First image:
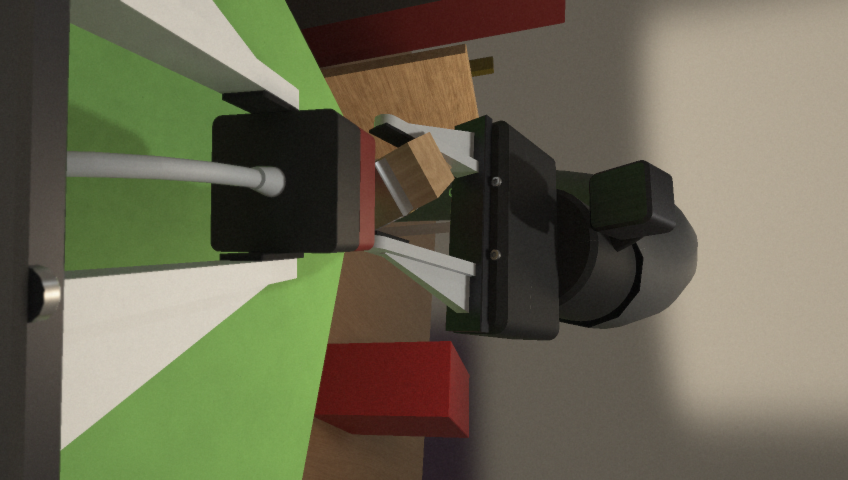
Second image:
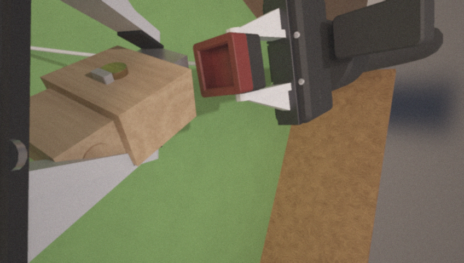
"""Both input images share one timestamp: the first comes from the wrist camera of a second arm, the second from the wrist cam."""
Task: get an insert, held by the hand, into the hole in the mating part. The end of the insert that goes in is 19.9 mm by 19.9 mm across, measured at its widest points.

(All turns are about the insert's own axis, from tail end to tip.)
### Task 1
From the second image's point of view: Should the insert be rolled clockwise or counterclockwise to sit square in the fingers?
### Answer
Counterclockwise
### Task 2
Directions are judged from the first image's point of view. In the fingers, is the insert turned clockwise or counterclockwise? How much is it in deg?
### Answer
Counterclockwise, 24 degrees
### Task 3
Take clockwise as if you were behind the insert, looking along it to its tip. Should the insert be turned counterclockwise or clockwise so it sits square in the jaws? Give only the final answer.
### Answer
Counterclockwise
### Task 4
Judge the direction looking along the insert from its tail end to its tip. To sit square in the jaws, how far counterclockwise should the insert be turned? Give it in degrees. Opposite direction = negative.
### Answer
24
